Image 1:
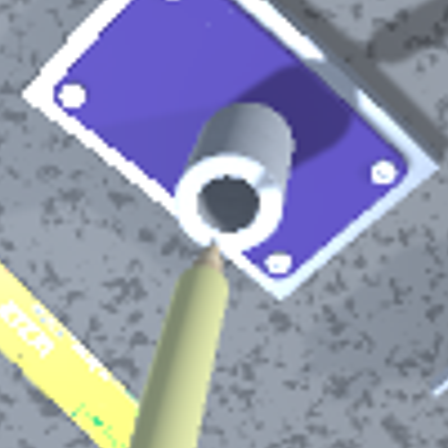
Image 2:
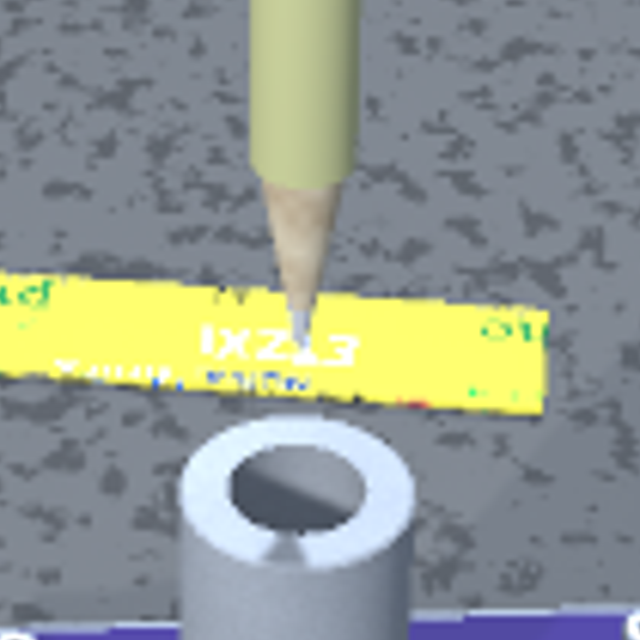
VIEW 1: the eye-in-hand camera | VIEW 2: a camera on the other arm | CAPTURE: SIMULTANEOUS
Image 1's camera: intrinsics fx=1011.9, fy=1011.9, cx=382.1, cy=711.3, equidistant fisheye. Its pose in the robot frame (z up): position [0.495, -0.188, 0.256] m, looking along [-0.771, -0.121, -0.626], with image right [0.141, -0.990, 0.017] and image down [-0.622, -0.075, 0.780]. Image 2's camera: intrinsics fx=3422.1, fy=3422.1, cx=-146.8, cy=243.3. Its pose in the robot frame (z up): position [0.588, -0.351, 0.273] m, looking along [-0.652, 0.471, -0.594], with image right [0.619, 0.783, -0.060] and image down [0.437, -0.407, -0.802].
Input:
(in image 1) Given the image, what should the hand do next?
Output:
It's lined up and straight, so slide it straight in.
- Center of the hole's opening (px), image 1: [228, 204]
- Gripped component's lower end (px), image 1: [215, 239]
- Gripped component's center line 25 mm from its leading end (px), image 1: [199, 298]
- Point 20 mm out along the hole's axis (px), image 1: [216, 243]
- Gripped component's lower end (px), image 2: [300, 347]
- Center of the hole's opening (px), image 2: [297, 488]
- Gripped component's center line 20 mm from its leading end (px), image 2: [303, 174]
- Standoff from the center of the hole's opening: 16.8 mm
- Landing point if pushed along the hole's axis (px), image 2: [297, 482]
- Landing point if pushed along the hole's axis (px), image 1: [224, 206]
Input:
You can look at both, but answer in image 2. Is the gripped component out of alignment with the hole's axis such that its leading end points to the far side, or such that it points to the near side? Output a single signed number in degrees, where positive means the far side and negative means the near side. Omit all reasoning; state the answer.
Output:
0
